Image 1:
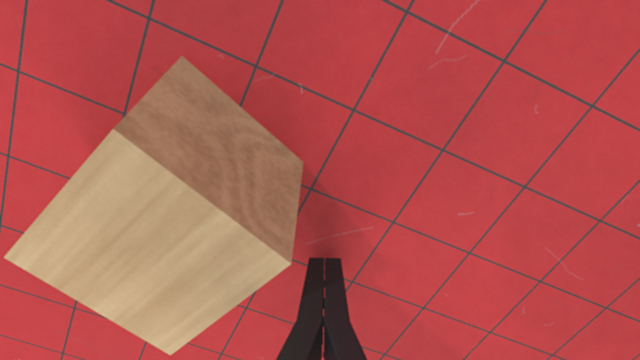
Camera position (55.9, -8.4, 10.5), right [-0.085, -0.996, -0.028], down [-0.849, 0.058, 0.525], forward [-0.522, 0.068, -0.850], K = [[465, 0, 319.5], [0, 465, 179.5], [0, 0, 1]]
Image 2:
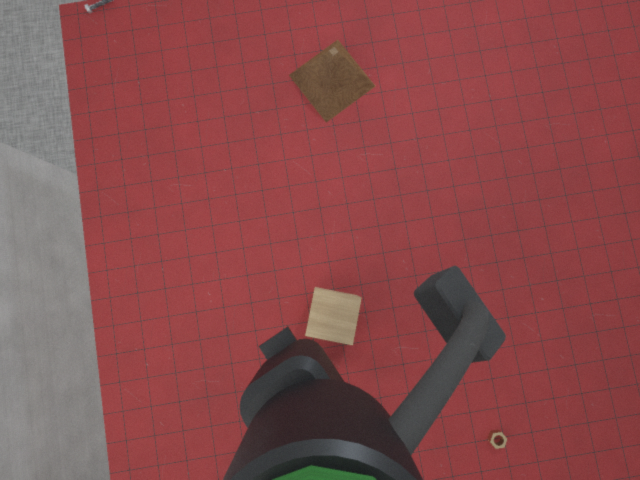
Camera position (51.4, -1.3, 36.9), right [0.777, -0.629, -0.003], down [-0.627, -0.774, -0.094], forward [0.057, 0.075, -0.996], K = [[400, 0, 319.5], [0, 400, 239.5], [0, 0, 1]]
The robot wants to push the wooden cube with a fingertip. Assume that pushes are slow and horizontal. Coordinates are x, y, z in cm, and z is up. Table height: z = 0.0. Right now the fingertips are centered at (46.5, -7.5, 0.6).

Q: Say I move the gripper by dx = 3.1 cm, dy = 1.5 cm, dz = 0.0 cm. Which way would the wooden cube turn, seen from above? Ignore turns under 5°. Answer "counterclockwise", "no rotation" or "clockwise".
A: counterclockwise

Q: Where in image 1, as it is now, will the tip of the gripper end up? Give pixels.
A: (256, 189)
